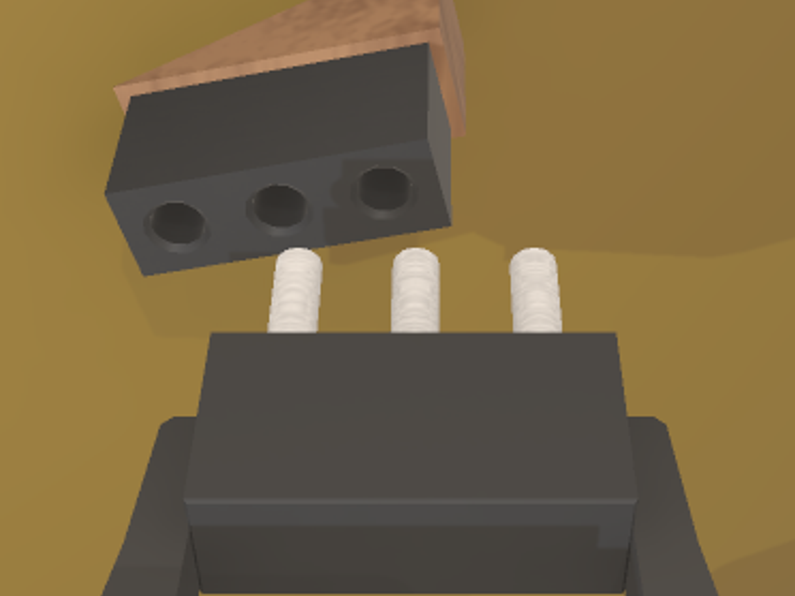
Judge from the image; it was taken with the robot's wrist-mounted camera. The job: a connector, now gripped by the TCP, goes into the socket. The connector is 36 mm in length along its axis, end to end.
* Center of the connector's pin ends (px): (416, 265)
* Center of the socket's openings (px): (279, 210)
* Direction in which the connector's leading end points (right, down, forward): [0.00, -0.67, 0.74]
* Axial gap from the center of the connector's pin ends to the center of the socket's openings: 14 mm
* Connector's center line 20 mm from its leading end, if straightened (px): (413, 410)
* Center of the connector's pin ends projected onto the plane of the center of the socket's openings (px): (417, 181)

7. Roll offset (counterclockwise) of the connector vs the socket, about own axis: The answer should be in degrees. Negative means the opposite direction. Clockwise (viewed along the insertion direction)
-12.1

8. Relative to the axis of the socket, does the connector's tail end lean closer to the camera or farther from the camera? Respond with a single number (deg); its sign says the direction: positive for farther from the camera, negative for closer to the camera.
0.0

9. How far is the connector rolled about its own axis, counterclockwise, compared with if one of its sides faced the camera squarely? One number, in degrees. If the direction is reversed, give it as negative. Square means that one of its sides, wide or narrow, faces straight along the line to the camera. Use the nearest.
1.3

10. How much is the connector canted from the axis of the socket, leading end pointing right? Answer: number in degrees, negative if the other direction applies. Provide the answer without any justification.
0.0

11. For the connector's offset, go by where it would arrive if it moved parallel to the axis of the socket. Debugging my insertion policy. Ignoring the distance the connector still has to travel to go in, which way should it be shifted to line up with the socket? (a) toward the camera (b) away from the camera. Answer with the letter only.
b

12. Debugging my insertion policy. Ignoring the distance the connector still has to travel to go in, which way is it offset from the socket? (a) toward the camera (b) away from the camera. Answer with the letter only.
a
